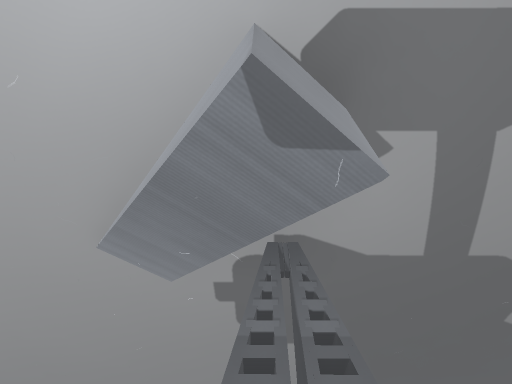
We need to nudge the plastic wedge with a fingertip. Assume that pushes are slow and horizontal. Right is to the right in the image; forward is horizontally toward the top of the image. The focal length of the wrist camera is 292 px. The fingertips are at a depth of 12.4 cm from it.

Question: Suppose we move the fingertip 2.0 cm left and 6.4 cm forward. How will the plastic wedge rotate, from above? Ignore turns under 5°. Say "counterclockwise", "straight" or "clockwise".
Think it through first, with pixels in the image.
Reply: The push goes from [282, 246] to [225, 93].
In the image, it goes mostly up.
The center of mass is at [222, 179]. Projected to the push's height, it's at [223, 170].
The push's line passes right of the center of mass.
Pushing up, right of the center of mass, turns it counterclockwise.
Answer: counterclockwise

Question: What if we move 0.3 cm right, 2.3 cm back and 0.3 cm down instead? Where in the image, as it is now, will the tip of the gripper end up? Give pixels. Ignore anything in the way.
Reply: [286, 275]

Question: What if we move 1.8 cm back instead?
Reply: [280, 273]

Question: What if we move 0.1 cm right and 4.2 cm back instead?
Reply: [279, 303]
